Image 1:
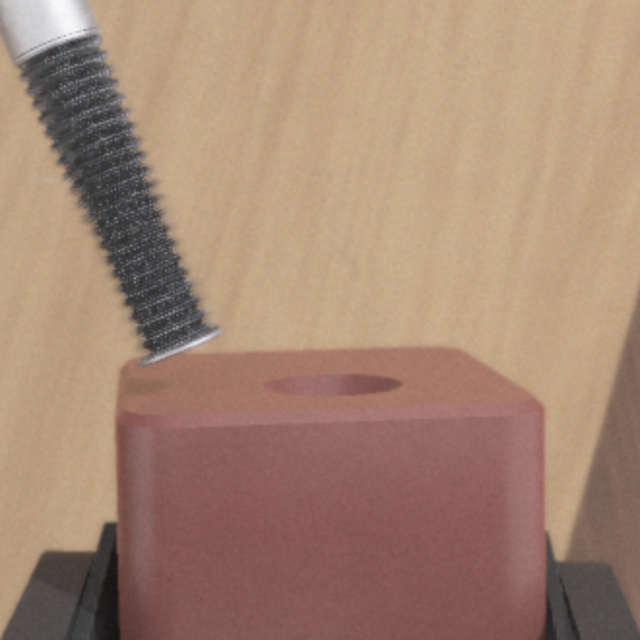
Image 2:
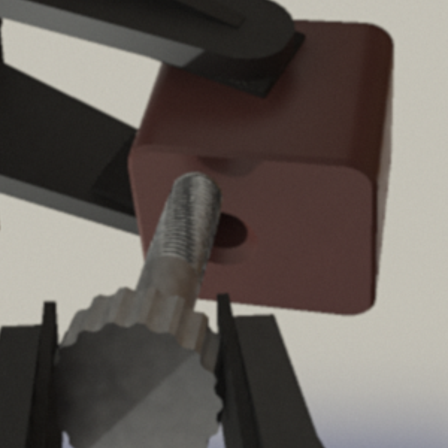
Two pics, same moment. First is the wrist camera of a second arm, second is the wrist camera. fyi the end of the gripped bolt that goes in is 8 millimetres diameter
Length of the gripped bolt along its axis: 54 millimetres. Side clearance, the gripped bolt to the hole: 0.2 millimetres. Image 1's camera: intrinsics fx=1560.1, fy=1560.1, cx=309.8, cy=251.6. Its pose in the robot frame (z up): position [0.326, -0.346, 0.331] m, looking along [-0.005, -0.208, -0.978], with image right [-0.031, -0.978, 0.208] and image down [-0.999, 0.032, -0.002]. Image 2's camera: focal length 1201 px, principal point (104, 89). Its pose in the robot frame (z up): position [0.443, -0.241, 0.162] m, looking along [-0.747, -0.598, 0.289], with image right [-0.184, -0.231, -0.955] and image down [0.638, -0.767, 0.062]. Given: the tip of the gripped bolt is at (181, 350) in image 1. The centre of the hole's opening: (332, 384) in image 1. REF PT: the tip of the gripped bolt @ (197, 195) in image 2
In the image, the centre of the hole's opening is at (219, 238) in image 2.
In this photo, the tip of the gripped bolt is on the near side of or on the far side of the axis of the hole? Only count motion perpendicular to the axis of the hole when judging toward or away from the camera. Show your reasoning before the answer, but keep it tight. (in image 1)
Image 1: tip at (181, 350), hole at (332, 384)
Image 2: tip at (197, 195), hole at (219, 238)
Let g be the gap along the axis, d the offset away from image 1's camera, and s the offset to the right in image 1
s ≈ -12.6 mm
In image 1 it looks 3.0 mm out along the axis: 0.99 g + 0.15 d + 0.01 s = 3.0
In image 2 it looks -4.7 mm across the axis (right is positive): 0.99 d + 0.16 s = -4.7
Solving: g = 3.6 mm, d = -2.7 mm
Answer: near side
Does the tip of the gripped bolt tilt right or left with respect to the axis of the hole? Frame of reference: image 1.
right
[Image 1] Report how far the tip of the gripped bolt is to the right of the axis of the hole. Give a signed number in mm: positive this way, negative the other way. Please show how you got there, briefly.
Tip at (181, 350), hole at (332, 384)
Gap along the axis ≈ 3.6 mm
Pushed straight in, it lands at (182, 393)
Its miss has a component of 149.5 px left
Scale that way ≈ 11.82 px/mm
Offset = 149.5 / 11.82 = 12.6 mm
Answer: -12.6
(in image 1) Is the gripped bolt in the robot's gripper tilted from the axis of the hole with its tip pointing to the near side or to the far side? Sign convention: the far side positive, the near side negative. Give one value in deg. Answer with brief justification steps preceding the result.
If it were straight, the gripped bolt would be seen about 83° from end-on
It's seen about 87° from end-on
Its rear end leans 87 - 83 = 4° to the far side, so its tip points to the near side
Answer: -4
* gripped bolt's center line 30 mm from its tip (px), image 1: (44, 17)
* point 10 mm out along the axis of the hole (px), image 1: (330, 268)
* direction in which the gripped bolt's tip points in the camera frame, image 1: [0.38, 0.92, 0.02]
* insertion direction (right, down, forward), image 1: [0.02, 1.00, 0.07]
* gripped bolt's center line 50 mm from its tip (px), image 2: (138, 382)
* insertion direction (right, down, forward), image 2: [0.25, -0.64, 0.73]
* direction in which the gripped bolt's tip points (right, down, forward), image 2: [0.20, -0.33, 0.92]
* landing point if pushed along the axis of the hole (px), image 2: (201, 178)
